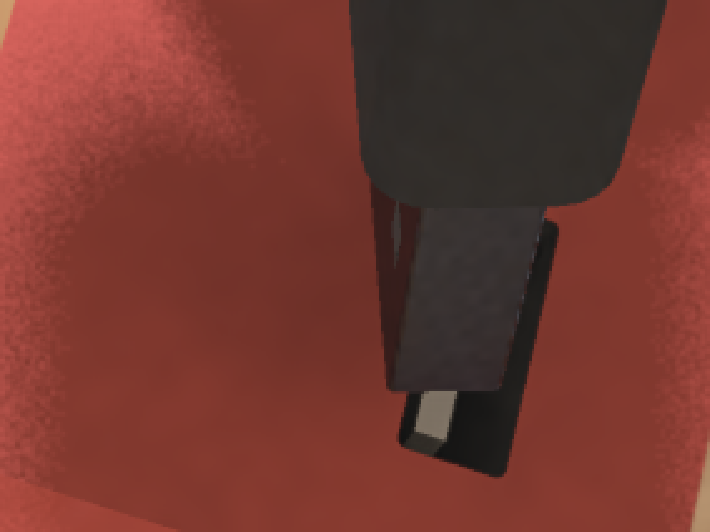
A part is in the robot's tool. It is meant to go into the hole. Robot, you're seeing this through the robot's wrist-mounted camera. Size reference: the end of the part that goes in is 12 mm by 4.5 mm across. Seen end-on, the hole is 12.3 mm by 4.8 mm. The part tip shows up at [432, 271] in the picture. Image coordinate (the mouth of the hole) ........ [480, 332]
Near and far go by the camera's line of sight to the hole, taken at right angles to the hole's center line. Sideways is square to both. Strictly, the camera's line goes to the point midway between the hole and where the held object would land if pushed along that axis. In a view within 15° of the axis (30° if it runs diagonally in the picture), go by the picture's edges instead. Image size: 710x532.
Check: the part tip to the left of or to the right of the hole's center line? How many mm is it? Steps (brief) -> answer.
Tip at [432, 271], hole at [480, 332]
Gap along the axis ≈ 3.8 mm
Pushed straight in, it lands at [402, 315]
Its miss has a component of 73.2 px to the left
Scale that way ≈ 24.0 px/mm
Offset = 73.2 / 24.0 = 3.1 mm
Final answer: Left, 3.1 mm
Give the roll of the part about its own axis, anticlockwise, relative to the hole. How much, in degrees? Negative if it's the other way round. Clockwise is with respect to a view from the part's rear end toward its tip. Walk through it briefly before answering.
Across its tip, its midline runs from [376, 272] to [488, 270]
Matched to the hole, that would run from [376, 261] to [487, 281]
So it's rolled about 14° anticlockwise
Final answer: 14
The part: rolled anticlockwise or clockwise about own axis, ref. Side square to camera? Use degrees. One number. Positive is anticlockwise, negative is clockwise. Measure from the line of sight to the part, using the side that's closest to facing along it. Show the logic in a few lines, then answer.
Across its tip, its midline runs from [376, 272] to [488, 270]
Square to the camera, that would run from [376, 262] to [487, 281]
So it's rolled about 13° anticlockwise
Final answer: 13
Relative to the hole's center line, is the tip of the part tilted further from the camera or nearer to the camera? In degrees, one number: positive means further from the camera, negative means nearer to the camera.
-3
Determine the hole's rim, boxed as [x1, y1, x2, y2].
[395, 187, 561, 481]
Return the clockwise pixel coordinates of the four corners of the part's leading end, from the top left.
[366, 154], [476, 152], [501, 394], [386, 396]
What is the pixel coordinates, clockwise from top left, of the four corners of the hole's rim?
[456, 187], [561, 223], [504, 481], [395, 445]
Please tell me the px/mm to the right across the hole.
23.9
